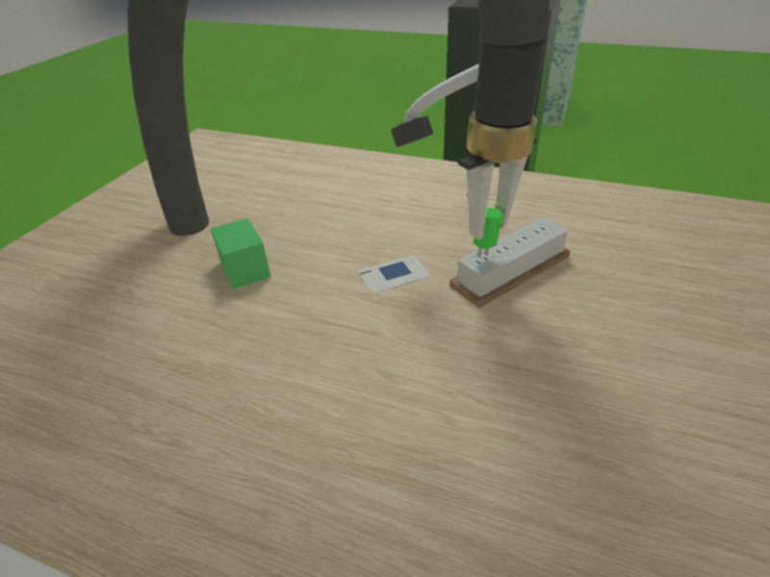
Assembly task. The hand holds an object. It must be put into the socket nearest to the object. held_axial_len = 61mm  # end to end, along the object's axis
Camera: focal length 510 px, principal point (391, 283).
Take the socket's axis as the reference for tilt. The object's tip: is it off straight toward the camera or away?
Toward, by 6°.
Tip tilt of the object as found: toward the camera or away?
As found, the tip is tilted 6° toward the camera.
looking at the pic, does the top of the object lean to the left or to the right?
right
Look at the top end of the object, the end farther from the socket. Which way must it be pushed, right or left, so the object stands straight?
Left
